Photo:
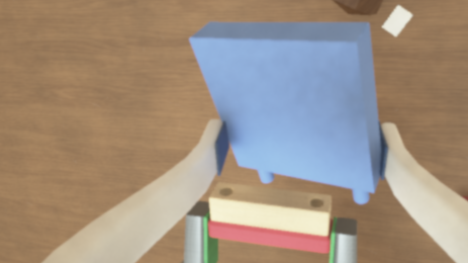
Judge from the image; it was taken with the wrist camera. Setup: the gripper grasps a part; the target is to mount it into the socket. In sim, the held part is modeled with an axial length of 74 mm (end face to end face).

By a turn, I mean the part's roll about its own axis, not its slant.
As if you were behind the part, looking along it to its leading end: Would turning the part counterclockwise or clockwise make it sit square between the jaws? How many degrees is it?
Counterclockwise, 23 degrees
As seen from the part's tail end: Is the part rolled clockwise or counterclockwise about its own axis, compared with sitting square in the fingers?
Clockwise
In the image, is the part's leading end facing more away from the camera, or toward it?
Away
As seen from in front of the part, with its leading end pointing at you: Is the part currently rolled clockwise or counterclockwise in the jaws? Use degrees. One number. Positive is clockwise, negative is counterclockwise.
-23
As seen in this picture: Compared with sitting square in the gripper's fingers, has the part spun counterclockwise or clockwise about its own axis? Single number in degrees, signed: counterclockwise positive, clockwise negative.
-23
